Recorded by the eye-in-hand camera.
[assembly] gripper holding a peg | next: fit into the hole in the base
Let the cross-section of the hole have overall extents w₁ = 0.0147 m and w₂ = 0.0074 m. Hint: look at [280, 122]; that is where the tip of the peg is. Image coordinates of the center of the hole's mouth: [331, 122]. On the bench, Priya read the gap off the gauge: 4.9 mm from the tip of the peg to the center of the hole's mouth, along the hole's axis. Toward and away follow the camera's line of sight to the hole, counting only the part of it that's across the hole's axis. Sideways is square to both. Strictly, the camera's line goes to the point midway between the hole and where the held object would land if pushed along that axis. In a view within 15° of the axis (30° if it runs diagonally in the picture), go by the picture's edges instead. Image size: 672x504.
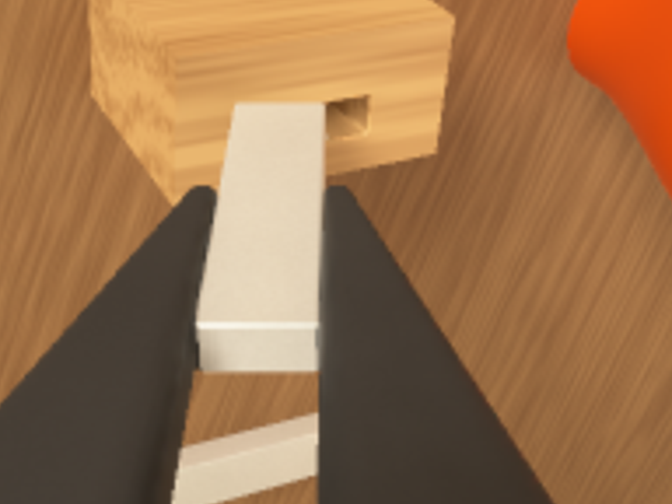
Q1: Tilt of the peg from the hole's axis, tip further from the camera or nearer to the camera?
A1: Further
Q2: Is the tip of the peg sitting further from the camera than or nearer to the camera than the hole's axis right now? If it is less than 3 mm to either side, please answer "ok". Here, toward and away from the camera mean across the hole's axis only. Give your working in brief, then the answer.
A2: Tip at [280, 122], hole at [331, 122]
Gap along the axis ≈ 4.9 mm
Pushed straight in, it lands at [267, 108]
Its miss has a component of 55.4 px nearer to the camera
Scale that way ≈ 4.7 px/mm
Offset = 55.4 / 4.7 = 11.8 mm
So: Nearer
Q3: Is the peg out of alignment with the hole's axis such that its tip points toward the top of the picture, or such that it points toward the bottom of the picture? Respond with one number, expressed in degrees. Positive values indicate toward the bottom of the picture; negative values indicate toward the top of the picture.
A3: -19
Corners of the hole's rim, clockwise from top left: [294, 109], [371, 96], [367, 134], [291, 148]
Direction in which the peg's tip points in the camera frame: [0.01, -0.44, 0.90]
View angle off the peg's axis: 27°
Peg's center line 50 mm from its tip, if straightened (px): [455, 301]
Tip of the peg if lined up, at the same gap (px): [345, 135]
